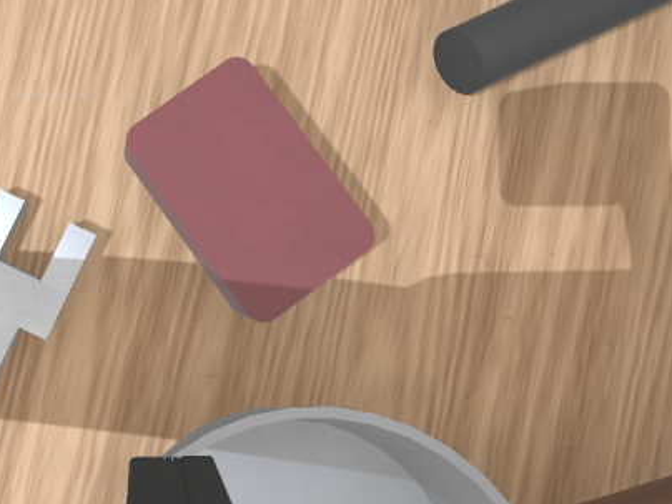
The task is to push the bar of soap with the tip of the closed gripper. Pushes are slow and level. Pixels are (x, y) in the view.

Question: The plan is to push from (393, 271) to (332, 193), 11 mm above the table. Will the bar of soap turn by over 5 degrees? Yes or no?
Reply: Yes
